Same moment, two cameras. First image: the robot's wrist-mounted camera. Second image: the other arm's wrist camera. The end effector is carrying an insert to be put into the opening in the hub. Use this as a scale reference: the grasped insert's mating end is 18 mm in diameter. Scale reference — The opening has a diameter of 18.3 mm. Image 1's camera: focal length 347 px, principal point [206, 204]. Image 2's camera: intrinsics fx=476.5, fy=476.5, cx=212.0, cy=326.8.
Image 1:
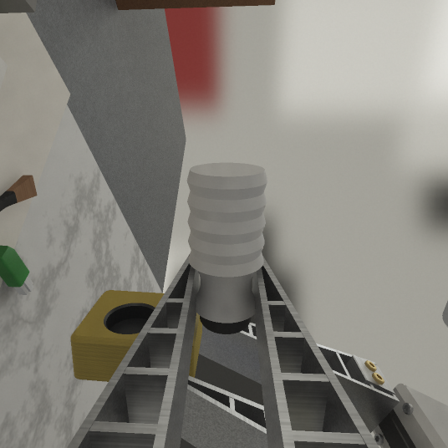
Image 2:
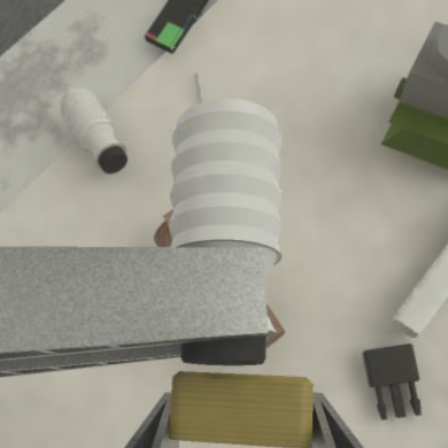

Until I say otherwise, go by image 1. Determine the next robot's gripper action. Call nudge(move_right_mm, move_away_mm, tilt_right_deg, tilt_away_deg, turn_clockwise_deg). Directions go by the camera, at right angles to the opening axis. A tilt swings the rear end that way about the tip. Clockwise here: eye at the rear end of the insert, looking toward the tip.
nudge(-32.9, 5.5, 1, 2, 0)
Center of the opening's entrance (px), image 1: [132, 317]
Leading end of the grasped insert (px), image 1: [225, 318]
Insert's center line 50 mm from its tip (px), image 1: [227, 179]
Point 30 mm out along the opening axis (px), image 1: [128, 239]
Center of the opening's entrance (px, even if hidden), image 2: [237, 376]
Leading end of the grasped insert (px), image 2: [222, 362]
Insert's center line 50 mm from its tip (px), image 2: [226, 142]
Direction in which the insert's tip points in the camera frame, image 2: [-0.02, 0.99, -0.14]
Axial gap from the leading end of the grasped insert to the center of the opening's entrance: 1.8 mm
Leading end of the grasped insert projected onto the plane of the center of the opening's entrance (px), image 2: [222, 371]
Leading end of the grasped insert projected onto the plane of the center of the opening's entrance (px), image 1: [225, 323]
